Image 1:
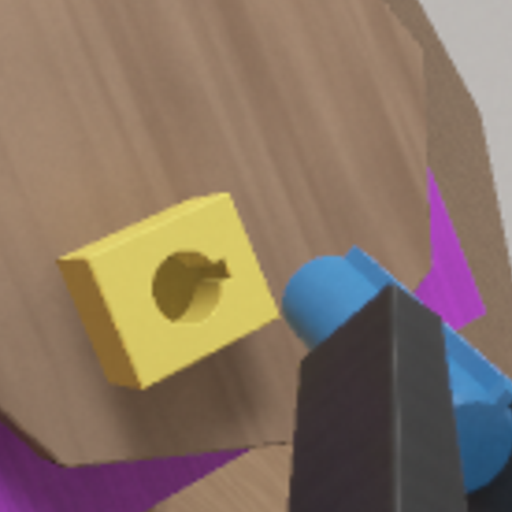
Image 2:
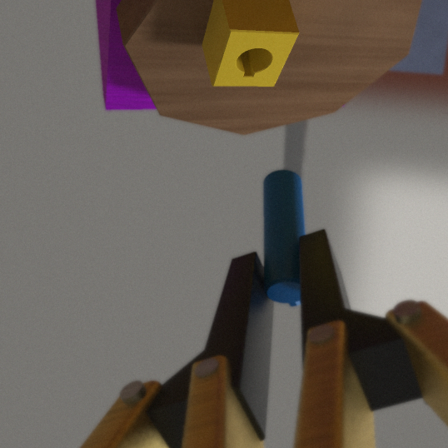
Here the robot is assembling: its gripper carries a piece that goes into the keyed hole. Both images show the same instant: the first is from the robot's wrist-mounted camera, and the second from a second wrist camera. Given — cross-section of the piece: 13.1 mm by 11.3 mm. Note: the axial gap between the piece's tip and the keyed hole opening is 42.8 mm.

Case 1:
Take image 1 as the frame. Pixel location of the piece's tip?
(323, 296)
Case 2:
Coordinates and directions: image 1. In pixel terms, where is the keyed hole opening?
(187, 288)
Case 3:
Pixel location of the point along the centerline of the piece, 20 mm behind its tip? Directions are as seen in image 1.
(388, 365)
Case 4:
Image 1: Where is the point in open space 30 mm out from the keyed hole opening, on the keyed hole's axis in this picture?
(272, 286)
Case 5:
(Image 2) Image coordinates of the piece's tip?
(282, 181)
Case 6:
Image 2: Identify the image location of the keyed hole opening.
(254, 61)
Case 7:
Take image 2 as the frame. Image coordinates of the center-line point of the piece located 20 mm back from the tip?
(284, 235)
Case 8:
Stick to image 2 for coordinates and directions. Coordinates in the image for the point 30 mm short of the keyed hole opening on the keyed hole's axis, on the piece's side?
(276, 143)
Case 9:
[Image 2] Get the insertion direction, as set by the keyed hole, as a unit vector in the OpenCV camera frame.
[-0.25, -0.92, 0.30]
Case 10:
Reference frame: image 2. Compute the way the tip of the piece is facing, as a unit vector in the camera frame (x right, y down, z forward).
[-0.04, -0.79, 0.61]
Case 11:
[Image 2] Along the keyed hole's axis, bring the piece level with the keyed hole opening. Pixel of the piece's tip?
(249, 61)
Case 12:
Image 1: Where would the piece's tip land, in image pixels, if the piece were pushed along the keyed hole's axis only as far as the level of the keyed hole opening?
(191, 297)
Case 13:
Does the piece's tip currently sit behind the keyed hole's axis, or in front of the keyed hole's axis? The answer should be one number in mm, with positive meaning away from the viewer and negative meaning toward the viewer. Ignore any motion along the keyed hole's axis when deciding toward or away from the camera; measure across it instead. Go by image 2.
-0.6
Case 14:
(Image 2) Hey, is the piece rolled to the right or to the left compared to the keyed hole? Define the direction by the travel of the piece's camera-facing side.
Left
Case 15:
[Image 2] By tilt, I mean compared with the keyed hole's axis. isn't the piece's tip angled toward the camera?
no
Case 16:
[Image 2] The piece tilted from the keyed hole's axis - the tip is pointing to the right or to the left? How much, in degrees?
9 deg right
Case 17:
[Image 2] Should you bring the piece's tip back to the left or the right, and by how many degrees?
The left, 9°
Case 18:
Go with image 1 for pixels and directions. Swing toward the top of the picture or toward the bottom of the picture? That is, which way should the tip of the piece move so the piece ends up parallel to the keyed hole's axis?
Down
